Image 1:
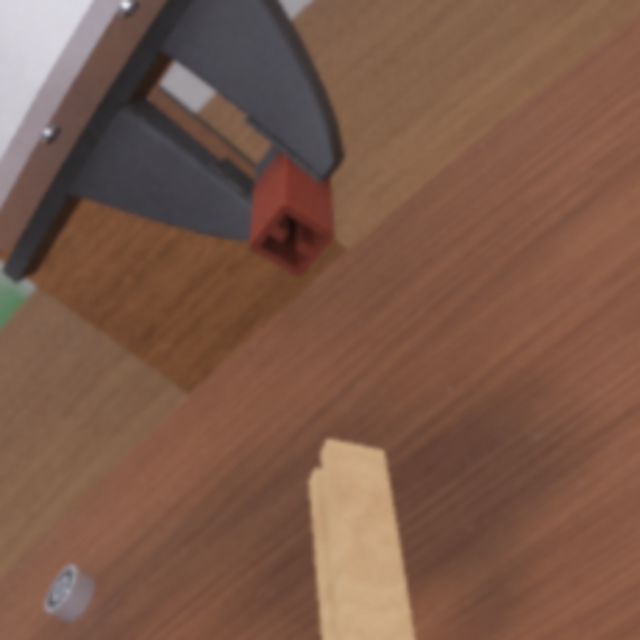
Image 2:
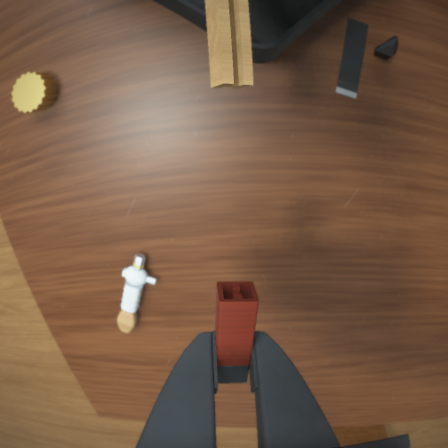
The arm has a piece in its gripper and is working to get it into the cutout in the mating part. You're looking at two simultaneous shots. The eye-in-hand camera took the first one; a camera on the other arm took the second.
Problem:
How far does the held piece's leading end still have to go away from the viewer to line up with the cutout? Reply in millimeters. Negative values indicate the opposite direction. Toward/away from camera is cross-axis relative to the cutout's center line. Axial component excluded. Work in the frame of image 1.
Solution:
-2.6
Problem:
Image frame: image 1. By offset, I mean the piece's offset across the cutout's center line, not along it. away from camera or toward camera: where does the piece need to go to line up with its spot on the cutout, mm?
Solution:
toward camera, 2.6 mm
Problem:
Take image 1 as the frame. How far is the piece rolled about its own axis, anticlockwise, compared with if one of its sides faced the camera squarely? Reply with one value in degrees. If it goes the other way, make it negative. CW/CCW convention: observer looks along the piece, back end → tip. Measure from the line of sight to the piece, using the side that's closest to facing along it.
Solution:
-24
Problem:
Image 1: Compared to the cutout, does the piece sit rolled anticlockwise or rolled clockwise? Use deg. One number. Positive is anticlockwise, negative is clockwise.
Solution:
+19
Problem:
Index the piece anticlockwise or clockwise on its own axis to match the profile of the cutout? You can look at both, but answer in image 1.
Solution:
Clockwise
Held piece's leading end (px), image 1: [346, 466]
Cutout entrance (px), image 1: [291, 241]
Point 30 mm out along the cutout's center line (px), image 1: [291, 326]
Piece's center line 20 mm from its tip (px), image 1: [358, 564]
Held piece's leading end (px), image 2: [231, 86]
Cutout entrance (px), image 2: [237, 291]
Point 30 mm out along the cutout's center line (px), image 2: [243, 201]
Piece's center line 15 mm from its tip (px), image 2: [228, 39]
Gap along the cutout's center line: 63.5 mm
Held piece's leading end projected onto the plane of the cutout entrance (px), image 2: [225, 278]
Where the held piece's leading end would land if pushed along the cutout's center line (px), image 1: [334, 251]
